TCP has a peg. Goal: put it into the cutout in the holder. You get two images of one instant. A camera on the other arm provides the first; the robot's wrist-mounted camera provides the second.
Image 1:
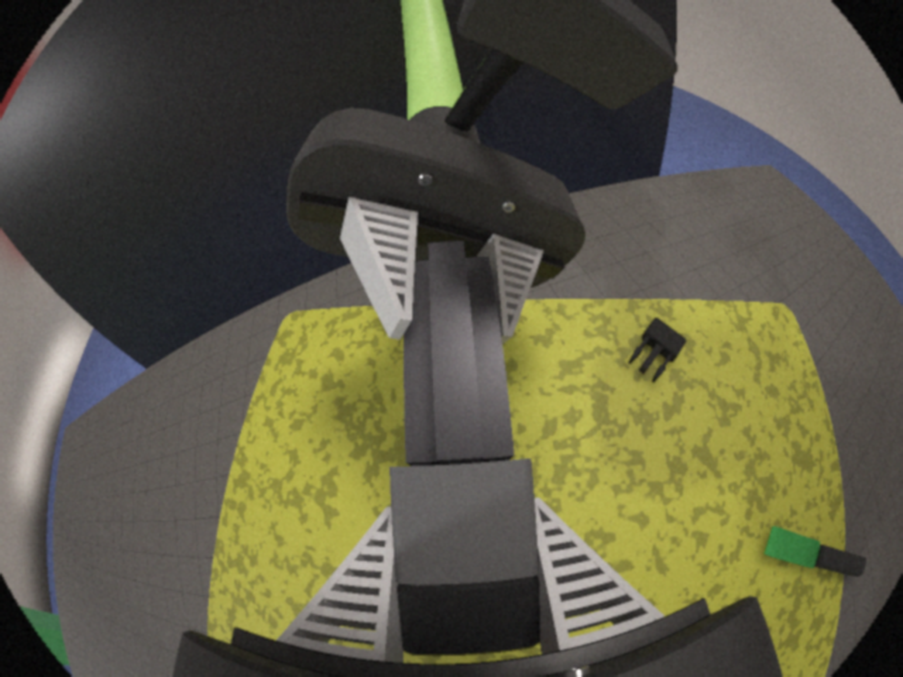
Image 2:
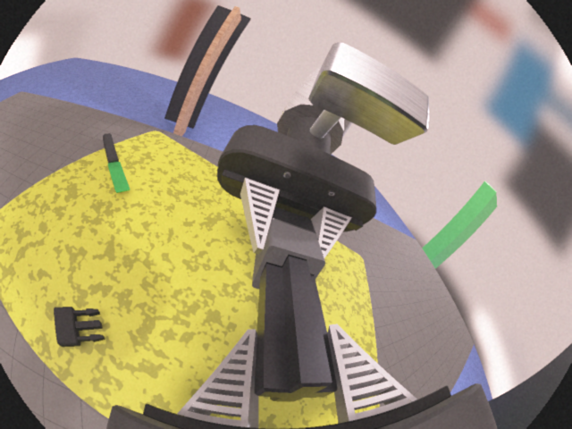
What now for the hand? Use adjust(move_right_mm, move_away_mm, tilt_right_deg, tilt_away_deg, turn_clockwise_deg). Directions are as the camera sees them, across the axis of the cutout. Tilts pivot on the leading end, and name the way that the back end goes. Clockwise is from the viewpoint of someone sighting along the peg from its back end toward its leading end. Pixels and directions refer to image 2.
adjust(0.0, 0.0, 0, 0, 0)
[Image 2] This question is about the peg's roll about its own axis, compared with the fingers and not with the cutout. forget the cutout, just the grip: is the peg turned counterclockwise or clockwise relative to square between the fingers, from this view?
clockwise
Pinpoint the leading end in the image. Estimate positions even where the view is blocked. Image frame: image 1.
(460,464)
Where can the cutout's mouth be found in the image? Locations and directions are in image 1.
(460,465)
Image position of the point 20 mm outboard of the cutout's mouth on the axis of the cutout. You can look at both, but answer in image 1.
(456,400)
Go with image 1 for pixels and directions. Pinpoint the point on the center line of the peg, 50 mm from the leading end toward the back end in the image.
(450,313)
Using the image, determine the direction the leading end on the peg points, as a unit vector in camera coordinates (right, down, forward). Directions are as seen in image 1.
[0.06, 0.91, -0.41]
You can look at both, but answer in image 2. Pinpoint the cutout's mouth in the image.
(287,275)
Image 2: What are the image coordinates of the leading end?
(287,275)
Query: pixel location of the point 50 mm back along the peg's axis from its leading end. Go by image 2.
(294,352)
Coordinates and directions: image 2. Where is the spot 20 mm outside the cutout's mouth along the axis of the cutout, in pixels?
(289,301)
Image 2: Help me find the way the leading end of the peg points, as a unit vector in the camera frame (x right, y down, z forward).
[-0.05, -0.44, 0.90]
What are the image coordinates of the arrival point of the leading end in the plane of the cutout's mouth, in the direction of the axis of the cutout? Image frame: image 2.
(287,275)
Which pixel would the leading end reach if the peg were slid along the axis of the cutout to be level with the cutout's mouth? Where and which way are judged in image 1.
(460,465)
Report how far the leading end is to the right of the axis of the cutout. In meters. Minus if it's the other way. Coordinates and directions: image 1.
0.0000
